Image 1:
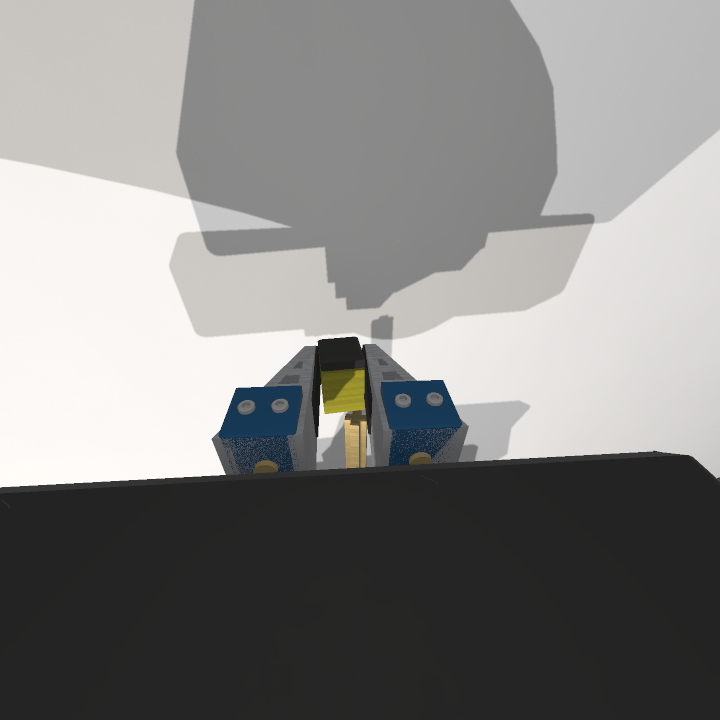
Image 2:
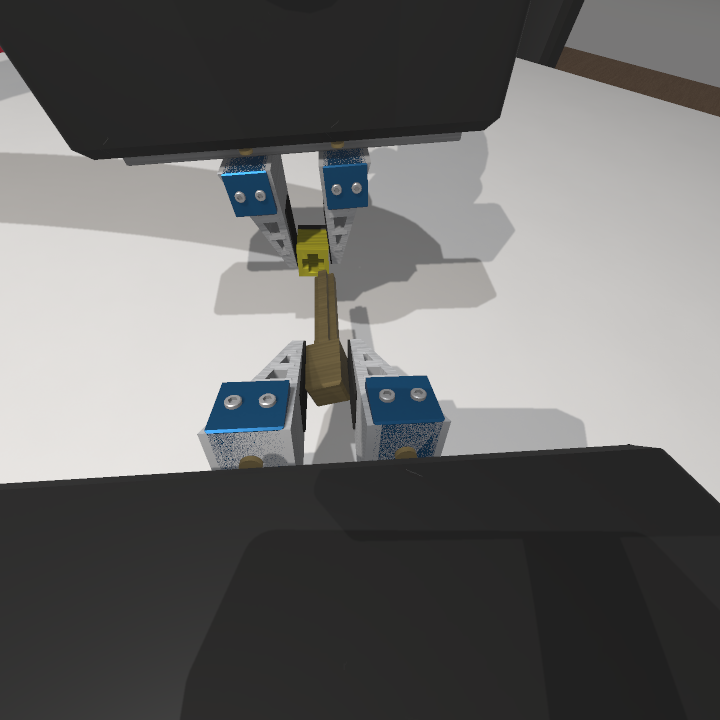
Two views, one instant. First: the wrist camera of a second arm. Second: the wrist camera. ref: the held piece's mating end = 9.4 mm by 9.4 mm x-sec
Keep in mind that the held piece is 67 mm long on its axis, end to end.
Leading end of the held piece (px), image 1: [356, 416]
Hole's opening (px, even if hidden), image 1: [342, 398]
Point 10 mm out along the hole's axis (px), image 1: [342, 417]
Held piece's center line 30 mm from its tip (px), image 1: [356, 462]
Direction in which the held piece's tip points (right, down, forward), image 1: [0.00, -0.83, -0.56]
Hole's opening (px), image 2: [313, 263]
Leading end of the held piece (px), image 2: [325, 277]
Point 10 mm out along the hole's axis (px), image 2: [313, 276]
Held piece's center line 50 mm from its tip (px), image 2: [327, 358]
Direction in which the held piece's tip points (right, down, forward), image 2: [-0.09, -0.78, 0.62]
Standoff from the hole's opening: 10.9 mm
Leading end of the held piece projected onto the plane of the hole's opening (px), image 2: [324, 264]
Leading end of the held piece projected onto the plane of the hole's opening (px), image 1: [355, 396]
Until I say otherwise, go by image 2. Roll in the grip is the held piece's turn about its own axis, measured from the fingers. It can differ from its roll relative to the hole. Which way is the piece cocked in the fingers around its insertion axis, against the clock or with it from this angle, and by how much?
Against the clock, 17°
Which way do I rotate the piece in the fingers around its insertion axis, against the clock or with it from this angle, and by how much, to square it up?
With the clock, 17°
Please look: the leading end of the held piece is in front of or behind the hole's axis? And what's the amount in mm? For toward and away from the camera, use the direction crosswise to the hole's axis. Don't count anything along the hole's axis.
Behind, 0.1 mm
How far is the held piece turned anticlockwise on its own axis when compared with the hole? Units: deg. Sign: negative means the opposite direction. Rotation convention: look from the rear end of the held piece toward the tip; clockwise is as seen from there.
17
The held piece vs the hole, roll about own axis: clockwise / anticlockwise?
Anticlockwise
